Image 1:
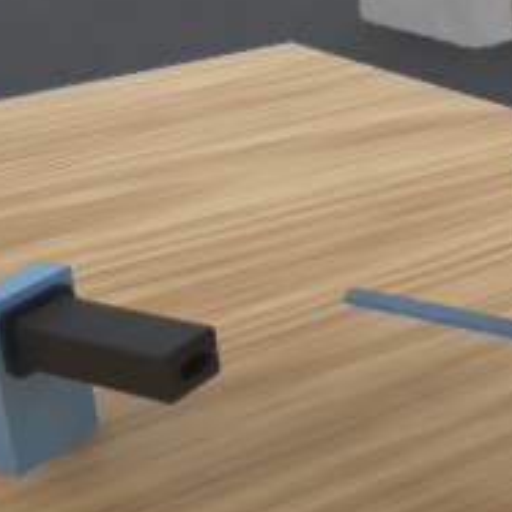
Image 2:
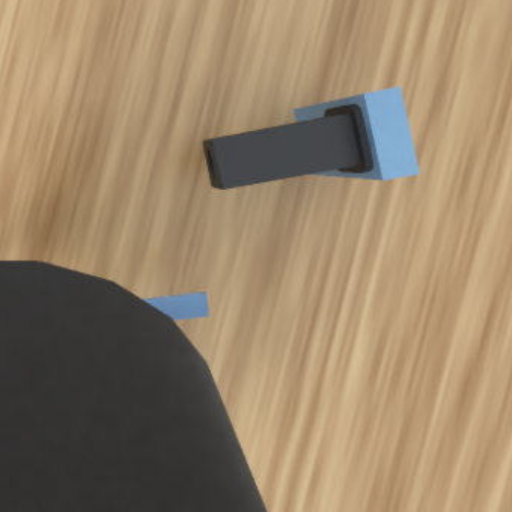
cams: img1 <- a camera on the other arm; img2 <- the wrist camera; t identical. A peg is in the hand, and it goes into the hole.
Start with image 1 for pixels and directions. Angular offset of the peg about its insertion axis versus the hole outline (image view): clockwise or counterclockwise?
clockwise
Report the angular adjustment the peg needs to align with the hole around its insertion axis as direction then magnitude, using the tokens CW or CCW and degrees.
CCW 22
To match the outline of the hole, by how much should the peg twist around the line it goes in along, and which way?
Anticlockwise, 22°.
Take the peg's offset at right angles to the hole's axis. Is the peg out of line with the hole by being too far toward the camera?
No
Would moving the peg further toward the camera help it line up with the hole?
Yes
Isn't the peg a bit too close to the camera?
No
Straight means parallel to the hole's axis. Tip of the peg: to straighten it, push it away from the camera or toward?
Toward
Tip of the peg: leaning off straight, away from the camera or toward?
Away
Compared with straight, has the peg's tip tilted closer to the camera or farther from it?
Farther from the camera.
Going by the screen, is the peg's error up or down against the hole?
The error is up on the screen.
